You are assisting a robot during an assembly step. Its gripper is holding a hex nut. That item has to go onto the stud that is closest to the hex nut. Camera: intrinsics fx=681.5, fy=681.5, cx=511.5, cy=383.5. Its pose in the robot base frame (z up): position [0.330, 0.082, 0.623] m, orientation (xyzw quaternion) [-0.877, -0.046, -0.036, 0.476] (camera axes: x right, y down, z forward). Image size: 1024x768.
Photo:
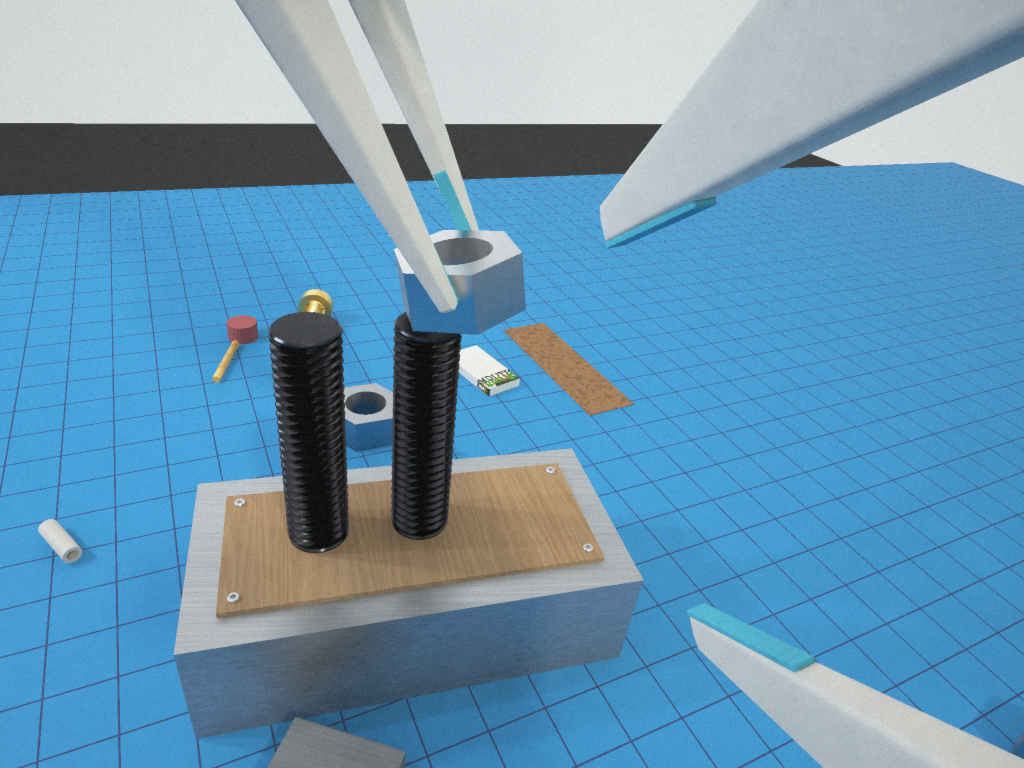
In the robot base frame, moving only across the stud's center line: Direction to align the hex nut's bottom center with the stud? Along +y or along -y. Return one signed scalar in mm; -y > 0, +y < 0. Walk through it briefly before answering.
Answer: Move right ≈ -11.6 mm, along [1.00, 0.10, 0.00]
Move farther from the camera ≈ -1.5 mm, along [-0.10, 1.00, 0.00]
y: -11.6 × 0.1 + -1.5 × 1.0 = -2.7 mm
Answer: +2.7

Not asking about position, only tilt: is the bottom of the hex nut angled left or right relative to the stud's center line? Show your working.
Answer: Bottom at (463, 307)
20 mm back along its center line: (456, 252)
If it were straight, that would be at (467, 252)
The difference has a component of 10.9 px left
At about 3.06 px/mm, that's 10.9 / 3.06 = 3.6 mm
Its top leans asin(3.6 / 20) = 10° that way, so its bottom points right
Answer: Right

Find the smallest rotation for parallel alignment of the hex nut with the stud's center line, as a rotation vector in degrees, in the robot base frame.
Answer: [1, 10, 0]

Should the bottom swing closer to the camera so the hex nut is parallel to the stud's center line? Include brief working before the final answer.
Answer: Bottom at (463, 307)
20 mm back along its center line: (456, 252)
If it were straight, that would be at (467, 252)
The difference has a component of 0.6 px farther from the camera
At about 1.19 px/mm, that's 0.6 / 1.19 = 0.5 mm
Its top leans asin(0.5 / 20) = 1° that way, so its bottom points closer to the camera
Answer: No

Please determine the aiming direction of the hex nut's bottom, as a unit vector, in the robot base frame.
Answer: [0.18, -0.01, -0.98]

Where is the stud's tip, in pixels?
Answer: (428, 322)

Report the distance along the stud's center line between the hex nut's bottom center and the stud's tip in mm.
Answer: 6.2 mm

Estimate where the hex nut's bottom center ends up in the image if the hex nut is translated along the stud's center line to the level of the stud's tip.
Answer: (462, 323)
